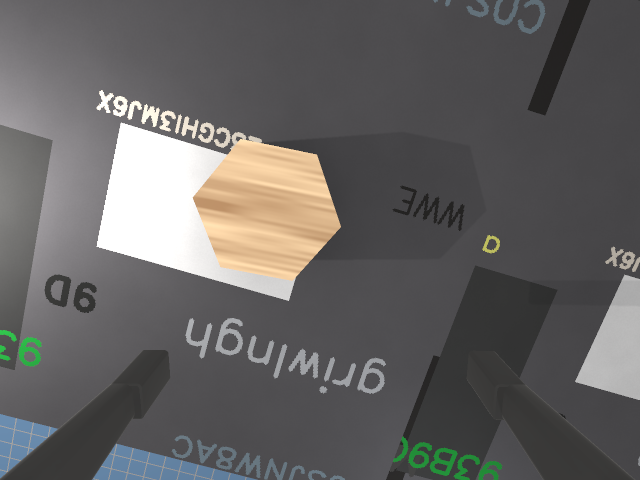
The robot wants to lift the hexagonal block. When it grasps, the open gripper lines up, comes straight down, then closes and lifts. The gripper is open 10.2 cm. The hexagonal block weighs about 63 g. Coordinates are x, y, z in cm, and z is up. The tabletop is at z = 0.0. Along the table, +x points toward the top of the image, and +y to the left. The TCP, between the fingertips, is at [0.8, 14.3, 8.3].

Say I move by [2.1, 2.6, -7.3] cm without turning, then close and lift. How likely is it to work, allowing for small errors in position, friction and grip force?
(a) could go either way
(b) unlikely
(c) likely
a

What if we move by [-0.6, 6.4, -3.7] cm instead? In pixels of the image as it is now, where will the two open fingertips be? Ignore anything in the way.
[56, 334] and [290, 335]

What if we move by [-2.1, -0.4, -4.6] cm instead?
[217, 356] and [435, 356]

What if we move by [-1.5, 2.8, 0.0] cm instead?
[94, 404] and [385, 404]
